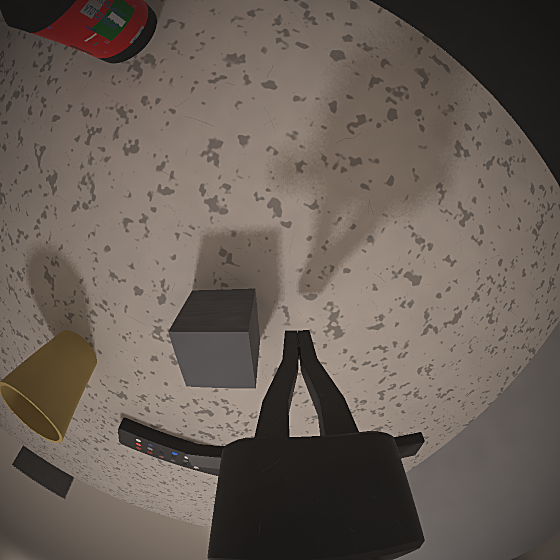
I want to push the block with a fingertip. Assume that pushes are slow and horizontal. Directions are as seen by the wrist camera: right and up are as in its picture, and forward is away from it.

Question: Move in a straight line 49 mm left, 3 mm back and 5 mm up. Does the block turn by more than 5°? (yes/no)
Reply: yes

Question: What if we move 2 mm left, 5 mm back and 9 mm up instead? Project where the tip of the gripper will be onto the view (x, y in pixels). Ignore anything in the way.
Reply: (294, 324)

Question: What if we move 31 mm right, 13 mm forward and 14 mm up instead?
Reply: (339, 312)

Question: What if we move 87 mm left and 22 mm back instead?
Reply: (159, 340)
